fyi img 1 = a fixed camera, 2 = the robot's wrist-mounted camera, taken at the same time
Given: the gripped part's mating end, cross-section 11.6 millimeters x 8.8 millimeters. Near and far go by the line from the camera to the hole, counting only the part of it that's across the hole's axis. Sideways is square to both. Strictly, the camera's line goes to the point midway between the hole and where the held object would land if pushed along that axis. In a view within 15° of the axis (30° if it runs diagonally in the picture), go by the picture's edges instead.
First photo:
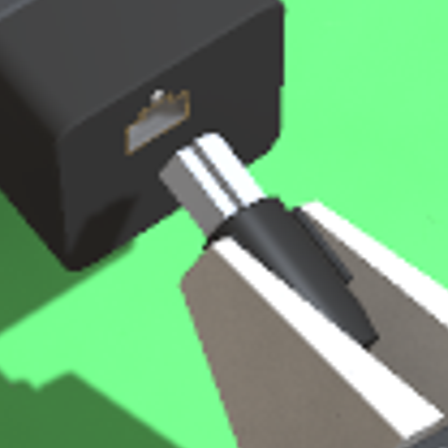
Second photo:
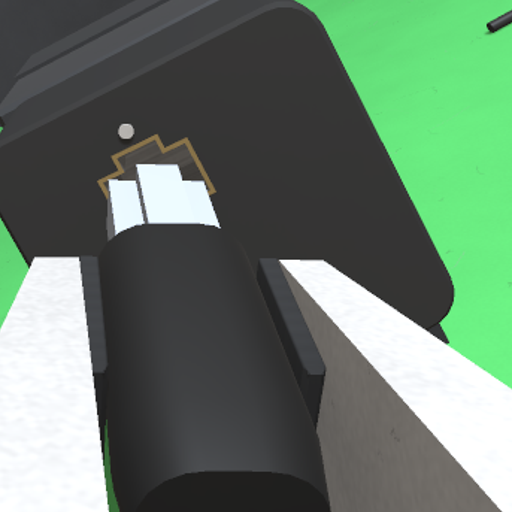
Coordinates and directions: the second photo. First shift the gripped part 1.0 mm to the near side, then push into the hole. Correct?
No. That move goes the wrong way. Tilt the gripped part's back end 5° left and 11° to the near side, pivoting on its leading end. Twist it 30° counterclockwise, as seen from its back end. Move the gripped part 1.0 mm to the far side. Then slide it straight in.
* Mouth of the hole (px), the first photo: (157, 122)
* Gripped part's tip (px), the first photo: (188, 154)
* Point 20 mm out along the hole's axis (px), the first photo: (225, 199)
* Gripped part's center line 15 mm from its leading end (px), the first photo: (239, 220)
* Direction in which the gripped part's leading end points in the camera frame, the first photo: [-0.59, -0.78, 0.22]
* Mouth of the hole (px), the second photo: (156, 186)
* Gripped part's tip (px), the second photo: (154, 203)
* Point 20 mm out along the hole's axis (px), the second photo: (159, 244)
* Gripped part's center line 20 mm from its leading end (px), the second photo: (177, 304)
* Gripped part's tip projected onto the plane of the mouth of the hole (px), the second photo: (153, 179)
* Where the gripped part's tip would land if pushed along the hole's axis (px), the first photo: (157, 119)
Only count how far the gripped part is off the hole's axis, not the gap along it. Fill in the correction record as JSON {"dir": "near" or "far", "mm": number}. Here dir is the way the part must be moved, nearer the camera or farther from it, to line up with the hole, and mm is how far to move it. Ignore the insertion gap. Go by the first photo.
{"dir": "far", "mm": 0.9}
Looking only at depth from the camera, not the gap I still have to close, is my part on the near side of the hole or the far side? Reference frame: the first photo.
It's on the near side.
